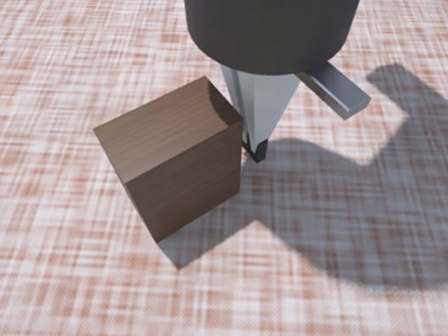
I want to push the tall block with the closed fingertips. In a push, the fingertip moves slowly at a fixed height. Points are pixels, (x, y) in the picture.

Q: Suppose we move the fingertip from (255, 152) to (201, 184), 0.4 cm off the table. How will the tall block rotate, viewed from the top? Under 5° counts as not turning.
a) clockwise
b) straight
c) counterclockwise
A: b
